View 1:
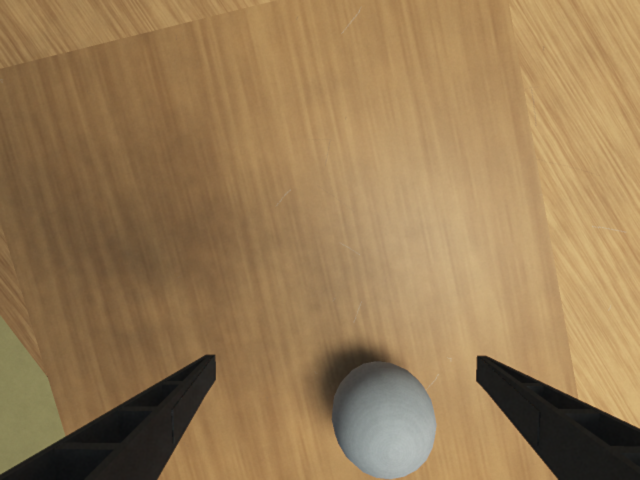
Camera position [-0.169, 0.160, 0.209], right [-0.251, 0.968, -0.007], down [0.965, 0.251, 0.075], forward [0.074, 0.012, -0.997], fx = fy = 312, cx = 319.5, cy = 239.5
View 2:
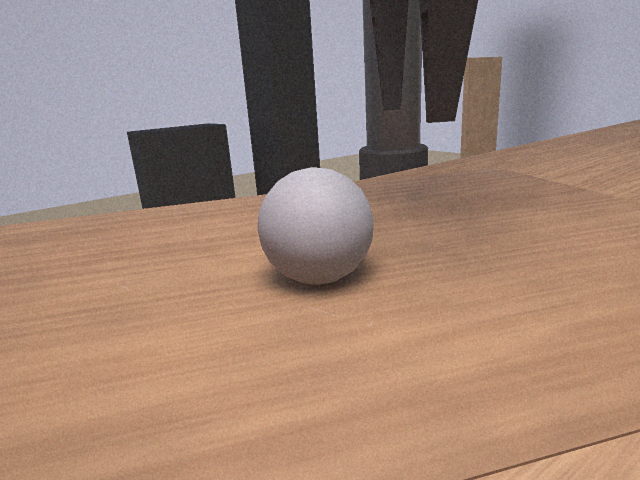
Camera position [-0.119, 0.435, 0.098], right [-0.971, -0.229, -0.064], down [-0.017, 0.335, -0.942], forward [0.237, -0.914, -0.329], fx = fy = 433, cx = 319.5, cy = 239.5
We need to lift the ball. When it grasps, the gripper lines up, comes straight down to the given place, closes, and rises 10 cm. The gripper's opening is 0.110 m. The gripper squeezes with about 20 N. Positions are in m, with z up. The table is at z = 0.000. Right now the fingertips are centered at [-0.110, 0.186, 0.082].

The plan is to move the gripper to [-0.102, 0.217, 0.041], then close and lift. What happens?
The fingers miss it, and close on air.

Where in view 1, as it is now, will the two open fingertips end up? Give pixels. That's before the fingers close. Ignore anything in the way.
[291, 359] and [489, 359]

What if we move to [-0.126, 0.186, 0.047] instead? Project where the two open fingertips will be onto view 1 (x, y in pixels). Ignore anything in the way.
[244, 307] and [452, 308]
